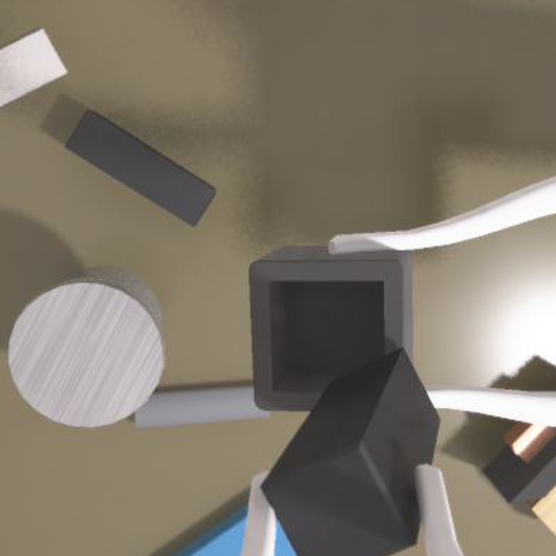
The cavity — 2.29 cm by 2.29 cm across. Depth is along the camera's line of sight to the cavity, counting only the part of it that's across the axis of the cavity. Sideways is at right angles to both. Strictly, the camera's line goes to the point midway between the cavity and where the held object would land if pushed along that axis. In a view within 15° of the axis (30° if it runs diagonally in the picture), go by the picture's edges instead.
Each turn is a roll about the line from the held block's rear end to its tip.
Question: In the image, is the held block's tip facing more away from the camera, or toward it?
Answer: away
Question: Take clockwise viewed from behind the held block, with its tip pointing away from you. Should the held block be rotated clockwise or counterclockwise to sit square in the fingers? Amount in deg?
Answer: clockwise, 26 degrees
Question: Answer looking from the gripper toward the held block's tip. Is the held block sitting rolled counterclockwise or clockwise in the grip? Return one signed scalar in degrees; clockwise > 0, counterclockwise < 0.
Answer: -26
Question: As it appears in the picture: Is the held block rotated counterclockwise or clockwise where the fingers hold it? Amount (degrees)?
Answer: counterclockwise, 26 degrees
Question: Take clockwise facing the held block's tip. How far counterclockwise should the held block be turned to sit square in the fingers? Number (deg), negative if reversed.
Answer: +26
